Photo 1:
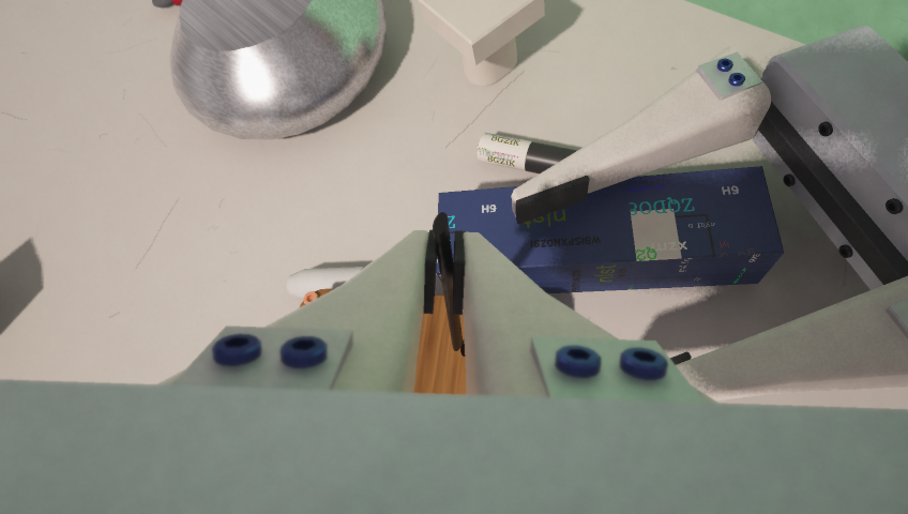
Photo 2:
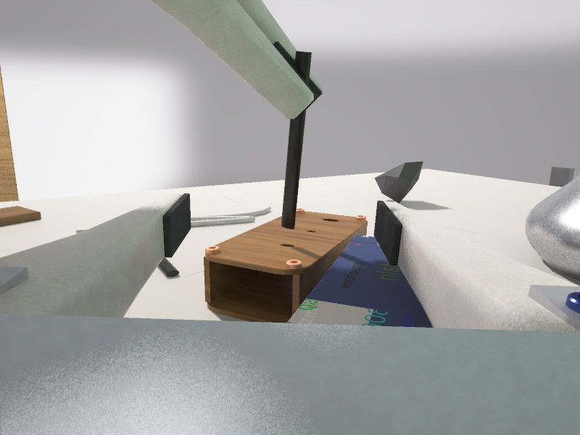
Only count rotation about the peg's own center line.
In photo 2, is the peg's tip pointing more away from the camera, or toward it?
away

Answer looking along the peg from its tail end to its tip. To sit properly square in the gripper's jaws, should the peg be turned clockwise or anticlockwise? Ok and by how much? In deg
anticlockwise, 11°

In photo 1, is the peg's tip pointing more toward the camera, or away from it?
away

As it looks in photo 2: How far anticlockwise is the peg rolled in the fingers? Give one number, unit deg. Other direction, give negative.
-11
